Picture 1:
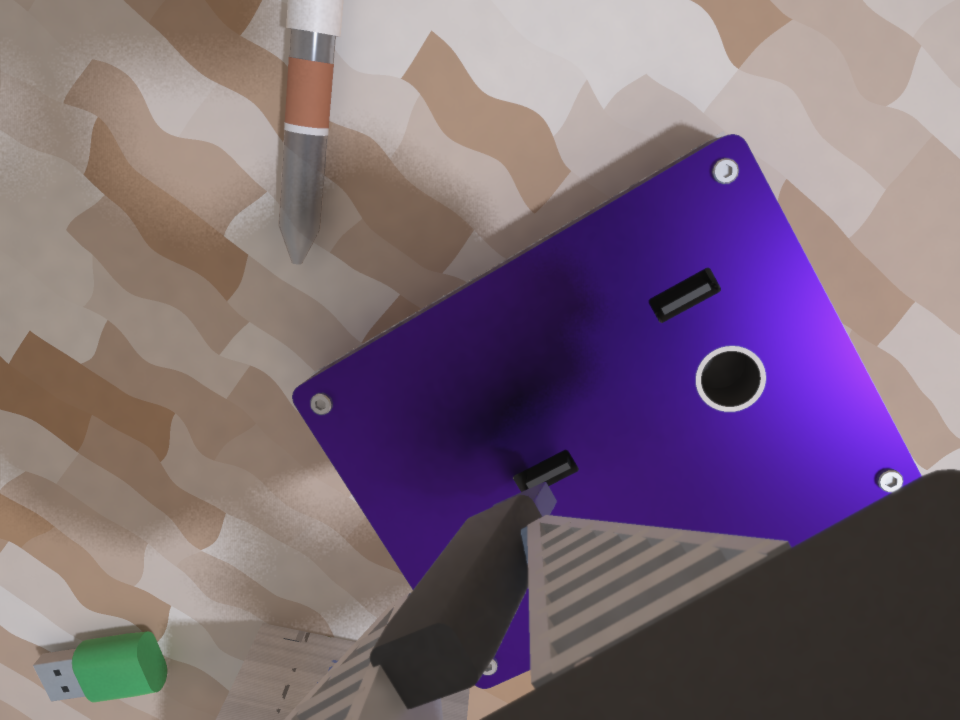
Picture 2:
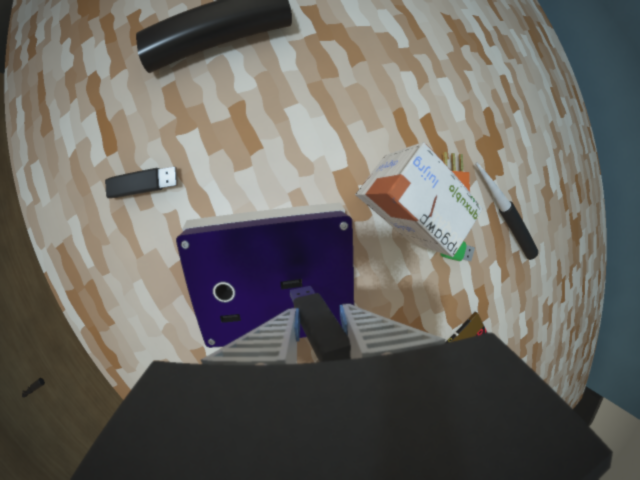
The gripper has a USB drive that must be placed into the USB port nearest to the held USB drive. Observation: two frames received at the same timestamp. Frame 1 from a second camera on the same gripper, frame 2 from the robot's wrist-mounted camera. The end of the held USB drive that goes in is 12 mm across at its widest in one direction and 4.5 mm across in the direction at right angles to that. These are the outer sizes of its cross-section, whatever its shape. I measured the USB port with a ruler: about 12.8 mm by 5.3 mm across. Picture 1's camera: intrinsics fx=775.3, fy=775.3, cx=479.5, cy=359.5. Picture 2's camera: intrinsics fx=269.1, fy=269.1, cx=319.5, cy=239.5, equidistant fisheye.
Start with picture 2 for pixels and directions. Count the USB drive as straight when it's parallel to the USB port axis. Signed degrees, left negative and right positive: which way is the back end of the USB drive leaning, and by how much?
+8.1°
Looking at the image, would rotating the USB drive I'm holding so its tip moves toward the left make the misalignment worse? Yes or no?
Yes
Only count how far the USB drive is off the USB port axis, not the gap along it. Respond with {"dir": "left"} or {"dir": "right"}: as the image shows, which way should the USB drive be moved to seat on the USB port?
{"dir": "left"}
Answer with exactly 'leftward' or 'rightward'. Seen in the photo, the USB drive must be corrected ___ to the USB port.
leftward
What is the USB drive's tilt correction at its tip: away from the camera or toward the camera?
The tip needs 5.9° away from the camera.
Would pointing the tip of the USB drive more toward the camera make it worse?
Yes
